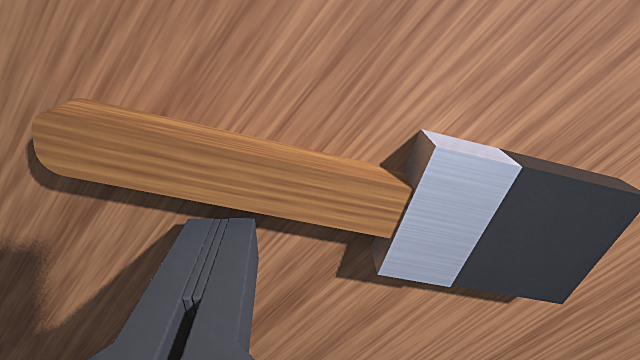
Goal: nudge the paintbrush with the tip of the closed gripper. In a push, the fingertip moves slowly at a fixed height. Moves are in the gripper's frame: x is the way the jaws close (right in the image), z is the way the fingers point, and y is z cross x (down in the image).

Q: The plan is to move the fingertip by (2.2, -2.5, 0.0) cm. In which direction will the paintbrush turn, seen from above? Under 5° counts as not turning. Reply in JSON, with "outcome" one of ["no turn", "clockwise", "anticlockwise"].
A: {"outcome": "clockwise"}

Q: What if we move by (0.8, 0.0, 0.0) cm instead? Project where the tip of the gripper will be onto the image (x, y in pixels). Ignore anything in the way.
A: (249, 239)

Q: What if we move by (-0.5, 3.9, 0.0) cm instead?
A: (223, 323)

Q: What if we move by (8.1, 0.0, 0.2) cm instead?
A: (470, 231)
